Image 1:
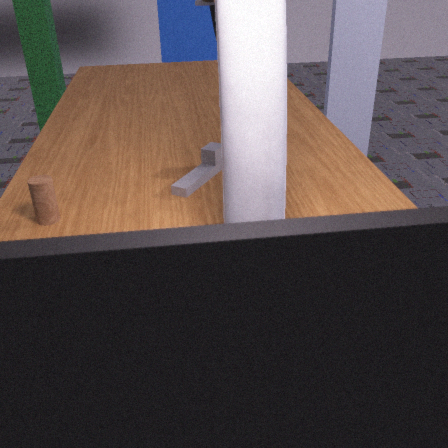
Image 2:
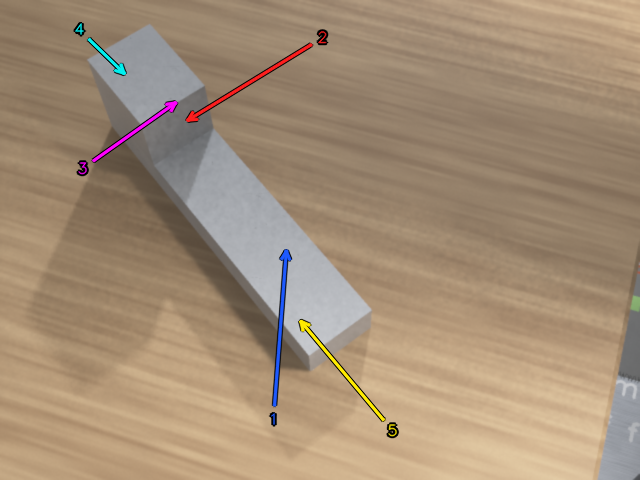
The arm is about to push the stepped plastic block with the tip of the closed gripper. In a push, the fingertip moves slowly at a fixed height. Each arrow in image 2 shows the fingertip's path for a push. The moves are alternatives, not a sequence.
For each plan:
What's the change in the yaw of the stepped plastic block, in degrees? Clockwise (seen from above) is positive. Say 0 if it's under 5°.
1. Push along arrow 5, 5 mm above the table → 0
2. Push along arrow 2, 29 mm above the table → -14
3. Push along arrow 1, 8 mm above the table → -22
